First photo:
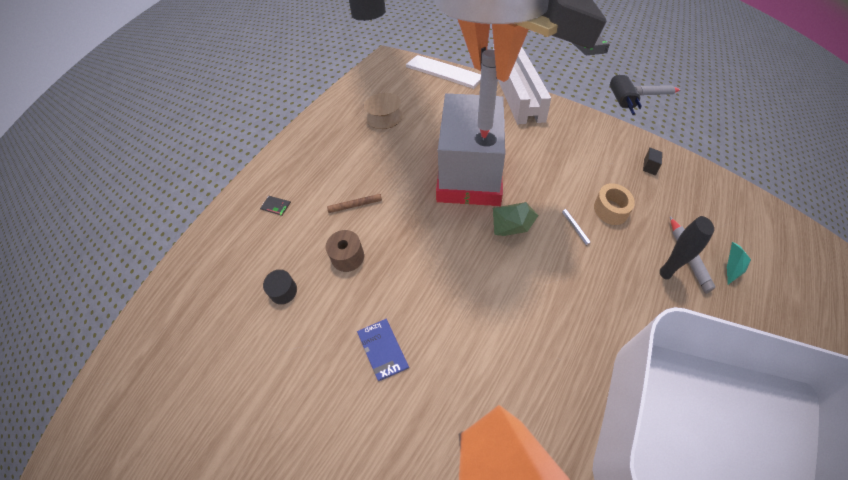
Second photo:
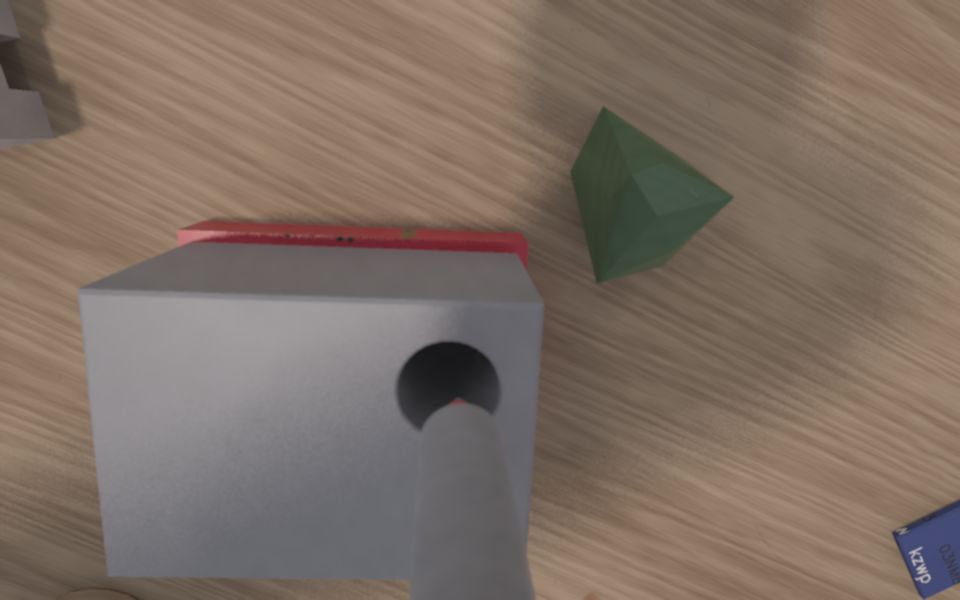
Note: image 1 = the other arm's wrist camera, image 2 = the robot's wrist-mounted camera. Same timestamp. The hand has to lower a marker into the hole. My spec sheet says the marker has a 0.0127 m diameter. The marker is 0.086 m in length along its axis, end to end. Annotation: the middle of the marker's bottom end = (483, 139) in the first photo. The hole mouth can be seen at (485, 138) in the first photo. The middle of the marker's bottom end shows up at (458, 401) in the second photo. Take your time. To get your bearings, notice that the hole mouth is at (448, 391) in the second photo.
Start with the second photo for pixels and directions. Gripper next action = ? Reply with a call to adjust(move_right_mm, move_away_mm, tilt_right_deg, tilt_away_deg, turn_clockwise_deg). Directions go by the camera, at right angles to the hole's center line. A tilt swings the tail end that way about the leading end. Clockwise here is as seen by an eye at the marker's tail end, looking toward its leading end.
adjust(-1.7, -1.8, -1, 1, 0)
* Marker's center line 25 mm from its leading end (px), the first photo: (485, 117)
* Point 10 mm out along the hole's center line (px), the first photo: (486, 129)
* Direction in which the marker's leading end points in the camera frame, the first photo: [0.03, 0.52, 0.85]
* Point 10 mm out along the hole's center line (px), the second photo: (448, 414)
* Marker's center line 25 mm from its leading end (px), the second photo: (462, 467)
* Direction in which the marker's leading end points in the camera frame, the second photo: [-0.06, -0.23, 0.97]
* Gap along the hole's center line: 0 mm
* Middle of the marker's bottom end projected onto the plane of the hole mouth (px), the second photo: (458, 400)
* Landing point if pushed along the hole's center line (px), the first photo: (483, 139)
